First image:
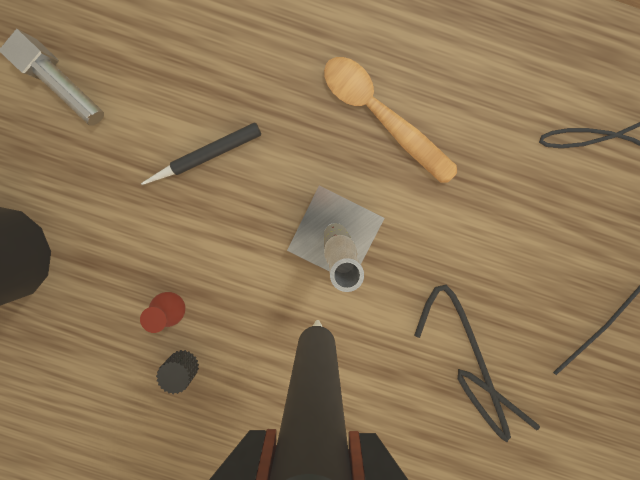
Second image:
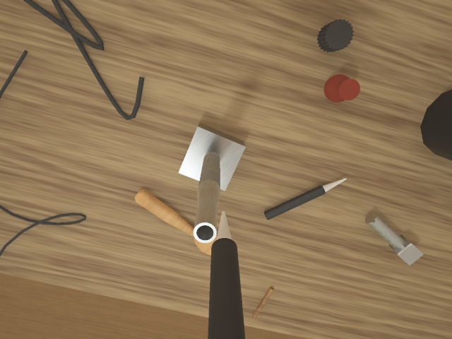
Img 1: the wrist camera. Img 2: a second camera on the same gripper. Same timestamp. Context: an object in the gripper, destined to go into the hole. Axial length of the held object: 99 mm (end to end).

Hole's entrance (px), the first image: x=347, y=275
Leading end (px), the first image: x=317, y=321
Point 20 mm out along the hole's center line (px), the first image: x=350, y=288
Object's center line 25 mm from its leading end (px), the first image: x=316, y=341
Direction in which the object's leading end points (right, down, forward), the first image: [0.02, -0.02, 1.00]
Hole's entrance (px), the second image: x=205, y=232
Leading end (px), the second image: x=223, y=212
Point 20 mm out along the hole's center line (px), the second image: x=203, y=255
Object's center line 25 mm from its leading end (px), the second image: x=224, y=244
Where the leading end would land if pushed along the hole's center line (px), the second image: x=223, y=206
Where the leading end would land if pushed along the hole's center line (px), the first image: x=317, y=315
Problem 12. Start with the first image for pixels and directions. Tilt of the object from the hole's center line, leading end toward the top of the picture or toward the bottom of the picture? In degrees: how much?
5° down
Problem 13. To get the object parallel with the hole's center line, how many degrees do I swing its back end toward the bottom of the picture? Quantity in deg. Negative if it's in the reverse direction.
5
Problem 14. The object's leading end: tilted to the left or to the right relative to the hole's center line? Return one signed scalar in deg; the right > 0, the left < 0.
0
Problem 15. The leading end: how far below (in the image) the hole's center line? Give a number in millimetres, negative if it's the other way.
15.3
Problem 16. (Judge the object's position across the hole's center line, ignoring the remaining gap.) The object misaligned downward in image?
Yes
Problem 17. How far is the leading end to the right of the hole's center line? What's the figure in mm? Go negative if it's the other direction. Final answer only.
-10.7
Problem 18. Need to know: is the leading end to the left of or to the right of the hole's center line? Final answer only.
Left
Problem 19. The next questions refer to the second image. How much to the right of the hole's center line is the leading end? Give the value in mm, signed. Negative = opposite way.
9.1
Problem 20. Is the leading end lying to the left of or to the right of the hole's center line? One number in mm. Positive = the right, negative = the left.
9.1
